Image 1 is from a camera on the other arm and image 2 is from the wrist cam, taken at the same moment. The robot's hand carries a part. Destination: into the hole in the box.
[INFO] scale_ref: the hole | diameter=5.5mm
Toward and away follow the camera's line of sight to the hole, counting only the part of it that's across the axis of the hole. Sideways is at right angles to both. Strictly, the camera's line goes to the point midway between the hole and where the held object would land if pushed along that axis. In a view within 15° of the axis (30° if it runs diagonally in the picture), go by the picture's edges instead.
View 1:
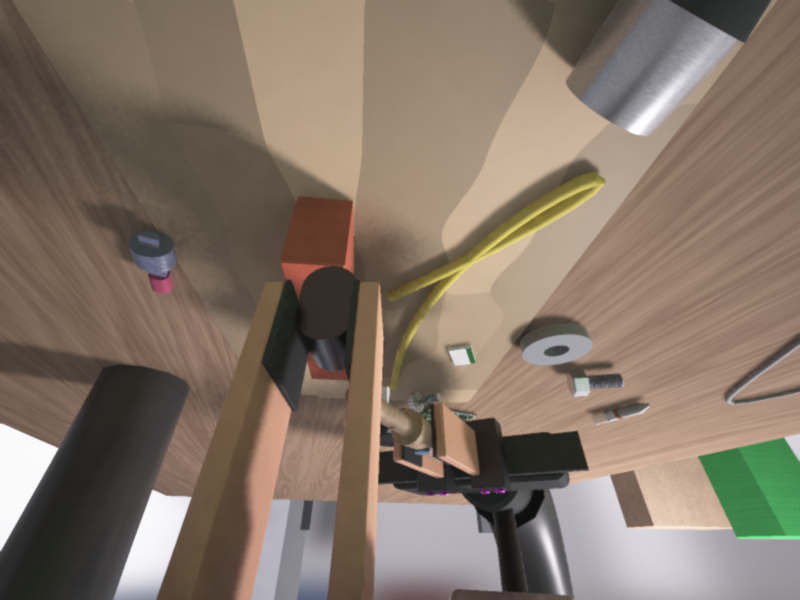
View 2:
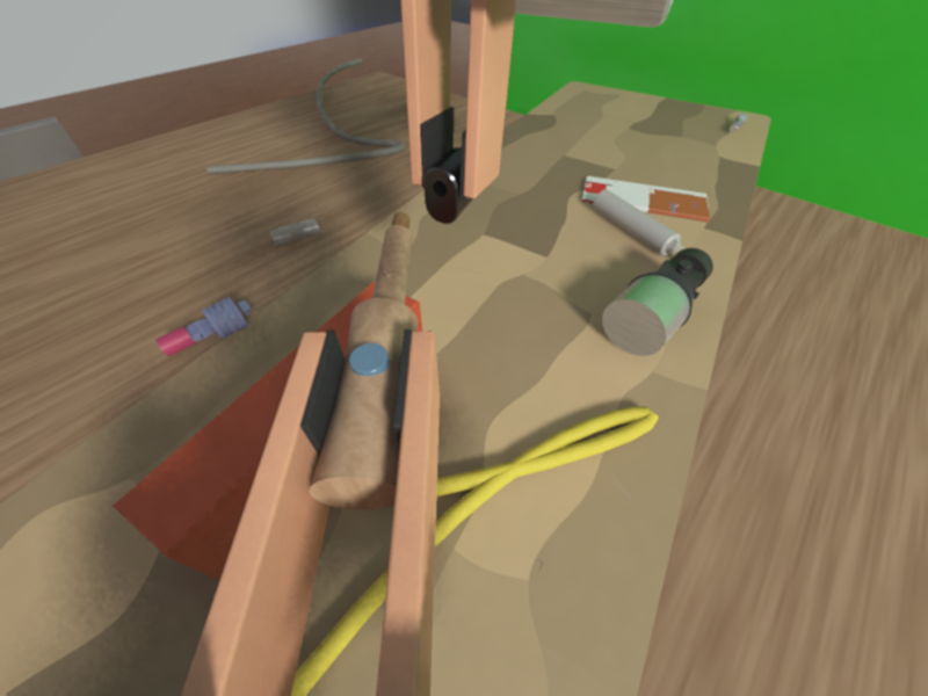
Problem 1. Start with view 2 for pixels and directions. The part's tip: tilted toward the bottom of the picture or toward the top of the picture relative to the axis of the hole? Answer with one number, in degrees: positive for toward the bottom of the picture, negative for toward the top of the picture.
-18.4
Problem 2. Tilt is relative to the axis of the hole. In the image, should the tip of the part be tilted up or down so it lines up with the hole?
down
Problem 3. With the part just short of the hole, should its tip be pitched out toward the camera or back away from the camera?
Out toward the camera
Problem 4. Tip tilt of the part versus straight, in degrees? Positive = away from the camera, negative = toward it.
+18.6°
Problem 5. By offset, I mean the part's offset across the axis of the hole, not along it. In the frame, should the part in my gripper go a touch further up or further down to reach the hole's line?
down
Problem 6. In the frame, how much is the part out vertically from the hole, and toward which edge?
1.6 mm, toward the top edge
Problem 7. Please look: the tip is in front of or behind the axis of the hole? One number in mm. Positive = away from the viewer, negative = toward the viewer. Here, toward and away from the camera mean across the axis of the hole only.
-2.9
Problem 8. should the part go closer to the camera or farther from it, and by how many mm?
farther from the camera, 2.9 mm
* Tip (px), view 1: (351, 393)
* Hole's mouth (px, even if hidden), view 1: (337, 347)
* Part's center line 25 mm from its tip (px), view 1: (387, 414)
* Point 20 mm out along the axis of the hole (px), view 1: (347, 377)
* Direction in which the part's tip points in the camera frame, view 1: [-0.44, -0.52, -0.73]
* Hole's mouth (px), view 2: (440, 188)
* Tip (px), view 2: (401, 219)
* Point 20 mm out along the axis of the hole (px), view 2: (410, 218)
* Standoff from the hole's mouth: 25.7 mm
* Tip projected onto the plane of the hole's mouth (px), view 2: (441, 179)
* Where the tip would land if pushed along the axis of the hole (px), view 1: (339, 358)
